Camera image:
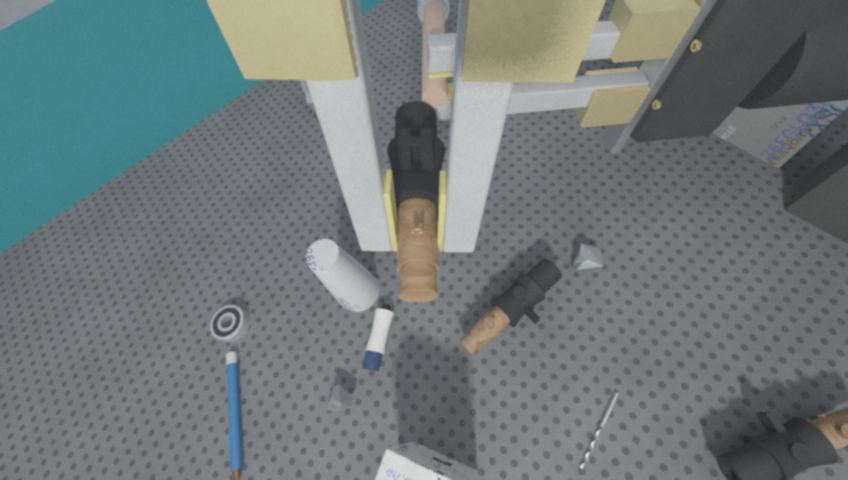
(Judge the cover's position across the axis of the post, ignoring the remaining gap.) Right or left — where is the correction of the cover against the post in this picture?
Right
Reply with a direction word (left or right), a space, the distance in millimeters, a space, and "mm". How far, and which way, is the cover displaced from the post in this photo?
left 8.9 mm
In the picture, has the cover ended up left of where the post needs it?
Yes
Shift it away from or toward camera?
Toward
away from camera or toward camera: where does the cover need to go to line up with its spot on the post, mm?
toward camera, 9.6 mm
